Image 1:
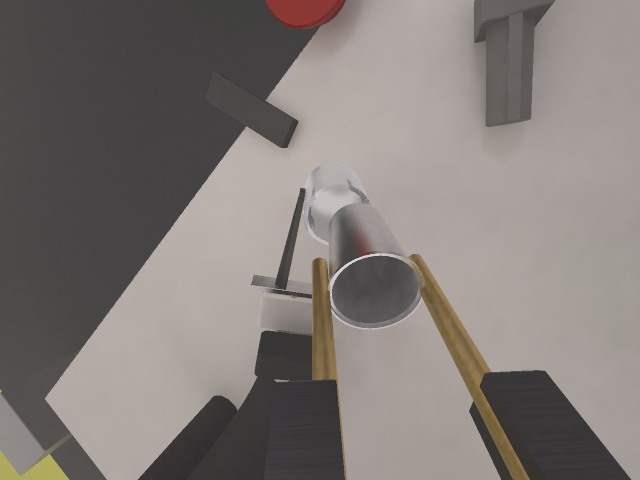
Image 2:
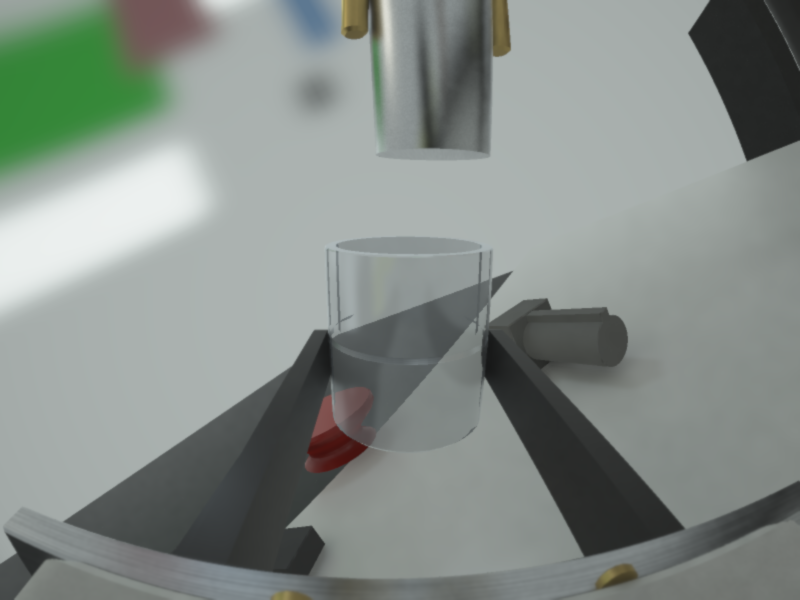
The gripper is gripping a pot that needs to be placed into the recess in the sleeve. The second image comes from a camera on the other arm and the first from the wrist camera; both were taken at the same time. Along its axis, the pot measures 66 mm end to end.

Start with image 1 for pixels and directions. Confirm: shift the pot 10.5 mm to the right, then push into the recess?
Not yet. That move goes the wrong way. Move the pot 10.5 mm to the left. Then push it straight in.
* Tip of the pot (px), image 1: (356, 228)
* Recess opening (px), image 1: (338, 217)
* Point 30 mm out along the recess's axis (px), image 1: (341, 236)
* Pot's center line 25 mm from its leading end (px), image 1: (362, 248)
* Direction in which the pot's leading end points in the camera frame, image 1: [-0.03, -0.50, 0.86]
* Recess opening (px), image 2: (409, 243)
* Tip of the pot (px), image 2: (433, 155)
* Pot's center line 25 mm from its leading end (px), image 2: (432, 82)
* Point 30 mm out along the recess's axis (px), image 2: (408, 147)
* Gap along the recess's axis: 28.4 mm
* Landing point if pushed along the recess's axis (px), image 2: (432, 241)
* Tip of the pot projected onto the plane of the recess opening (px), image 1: (350, 211)
